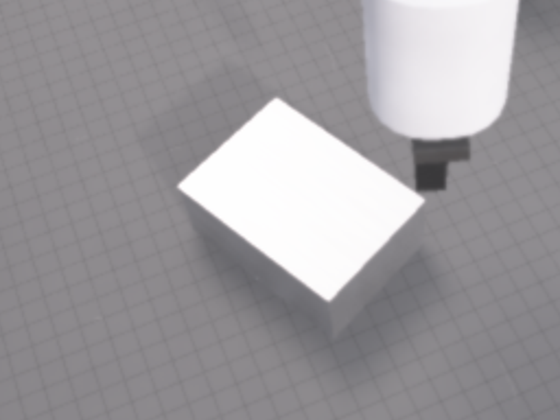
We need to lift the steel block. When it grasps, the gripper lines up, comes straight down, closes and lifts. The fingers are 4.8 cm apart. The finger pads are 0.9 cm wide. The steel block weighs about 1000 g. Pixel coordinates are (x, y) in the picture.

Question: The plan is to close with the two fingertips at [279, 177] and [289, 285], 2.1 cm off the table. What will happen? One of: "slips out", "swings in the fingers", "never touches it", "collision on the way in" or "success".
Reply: collision on the way in
